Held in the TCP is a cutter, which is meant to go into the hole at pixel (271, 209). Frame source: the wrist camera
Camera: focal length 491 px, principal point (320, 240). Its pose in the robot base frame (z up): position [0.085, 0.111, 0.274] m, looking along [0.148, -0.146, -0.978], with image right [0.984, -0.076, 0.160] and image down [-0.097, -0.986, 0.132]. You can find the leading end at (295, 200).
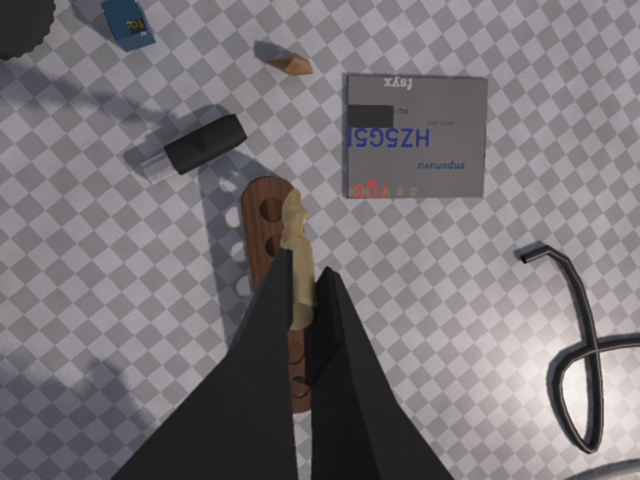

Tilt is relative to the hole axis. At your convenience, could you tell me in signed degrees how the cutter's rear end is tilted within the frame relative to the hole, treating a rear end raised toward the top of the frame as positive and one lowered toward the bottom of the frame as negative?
-18.7°
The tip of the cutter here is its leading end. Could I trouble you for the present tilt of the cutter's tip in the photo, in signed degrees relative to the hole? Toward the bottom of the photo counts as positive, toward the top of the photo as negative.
-18.7°
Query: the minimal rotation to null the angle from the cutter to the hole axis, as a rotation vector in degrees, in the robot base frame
[-18, 7, 0]
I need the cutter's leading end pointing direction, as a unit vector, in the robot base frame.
[0.13, 0.31, -0.94]
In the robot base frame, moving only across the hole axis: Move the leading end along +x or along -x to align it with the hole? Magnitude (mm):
8.8 mm -x
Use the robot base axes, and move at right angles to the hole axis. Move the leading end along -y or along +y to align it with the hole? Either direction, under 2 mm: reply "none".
-y
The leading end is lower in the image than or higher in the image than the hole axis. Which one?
Higher
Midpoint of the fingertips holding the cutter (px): (297, 277)
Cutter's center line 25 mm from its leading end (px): (296, 224)
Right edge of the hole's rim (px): (283, 209)
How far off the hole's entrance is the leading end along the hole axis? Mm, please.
Can't tell exactly from nearly end-on: roughly 16 to 42 mm. A side view would settle it.
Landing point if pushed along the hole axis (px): (287, 196)
